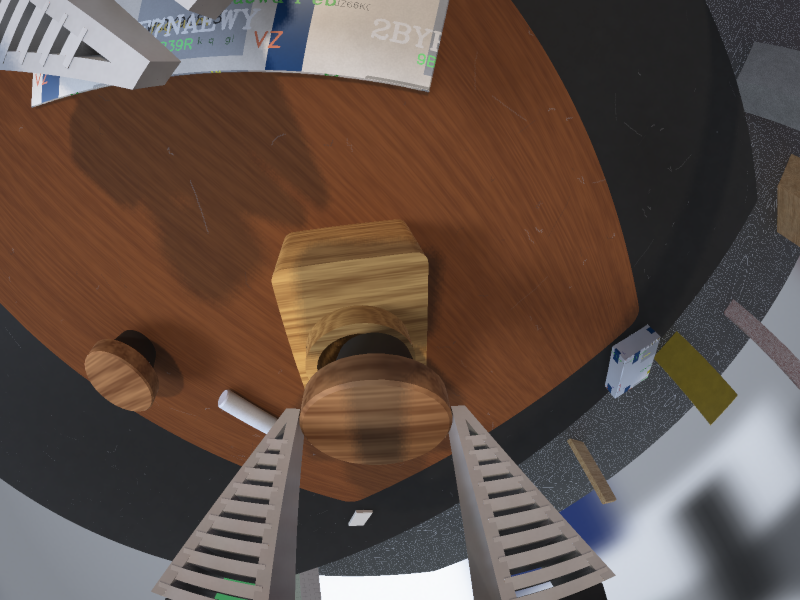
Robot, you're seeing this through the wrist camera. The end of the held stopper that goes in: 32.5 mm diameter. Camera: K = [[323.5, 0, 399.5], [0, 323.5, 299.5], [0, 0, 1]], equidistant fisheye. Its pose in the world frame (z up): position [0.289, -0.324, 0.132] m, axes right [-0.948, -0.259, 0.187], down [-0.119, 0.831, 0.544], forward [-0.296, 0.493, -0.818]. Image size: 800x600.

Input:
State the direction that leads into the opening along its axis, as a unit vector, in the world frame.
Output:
[0.00, 0.00, -1.00]
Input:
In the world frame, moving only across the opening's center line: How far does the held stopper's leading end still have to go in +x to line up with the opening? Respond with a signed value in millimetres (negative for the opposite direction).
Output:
3.3
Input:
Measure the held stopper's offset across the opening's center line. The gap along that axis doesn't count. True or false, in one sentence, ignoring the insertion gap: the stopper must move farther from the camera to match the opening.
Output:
True, it must move farther from the camera.
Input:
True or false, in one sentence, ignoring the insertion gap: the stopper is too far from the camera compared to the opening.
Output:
False, it is not too far from the camera.
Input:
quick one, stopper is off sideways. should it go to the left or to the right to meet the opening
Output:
to the left
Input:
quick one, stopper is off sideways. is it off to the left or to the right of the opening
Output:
to the right
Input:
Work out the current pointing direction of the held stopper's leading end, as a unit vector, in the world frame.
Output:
[-0.11, -0.04, -0.99]
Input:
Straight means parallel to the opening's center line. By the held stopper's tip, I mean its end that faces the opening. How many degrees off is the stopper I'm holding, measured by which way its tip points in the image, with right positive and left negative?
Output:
7°
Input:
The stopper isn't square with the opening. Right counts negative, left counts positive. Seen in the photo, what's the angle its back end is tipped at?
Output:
7°
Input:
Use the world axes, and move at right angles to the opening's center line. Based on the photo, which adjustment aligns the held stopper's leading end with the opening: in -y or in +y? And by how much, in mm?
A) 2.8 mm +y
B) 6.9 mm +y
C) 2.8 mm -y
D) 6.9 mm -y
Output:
B
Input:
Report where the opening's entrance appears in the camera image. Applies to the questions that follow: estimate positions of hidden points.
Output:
(361, 367)
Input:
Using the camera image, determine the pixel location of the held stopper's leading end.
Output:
(374, 360)
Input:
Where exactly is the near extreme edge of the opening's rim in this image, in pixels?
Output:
(355, 334)
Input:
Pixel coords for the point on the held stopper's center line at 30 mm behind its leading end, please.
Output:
(376, 430)
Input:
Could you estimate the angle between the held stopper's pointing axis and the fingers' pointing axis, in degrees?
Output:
0°
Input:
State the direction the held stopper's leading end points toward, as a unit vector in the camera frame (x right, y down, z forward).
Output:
[-0.07, -0.56, 0.83]
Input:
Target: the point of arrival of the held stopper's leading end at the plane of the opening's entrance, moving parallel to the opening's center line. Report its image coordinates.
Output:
(373, 354)
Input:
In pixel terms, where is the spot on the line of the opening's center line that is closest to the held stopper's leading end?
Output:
(361, 372)
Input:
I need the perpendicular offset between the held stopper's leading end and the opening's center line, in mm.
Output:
7.6 mm
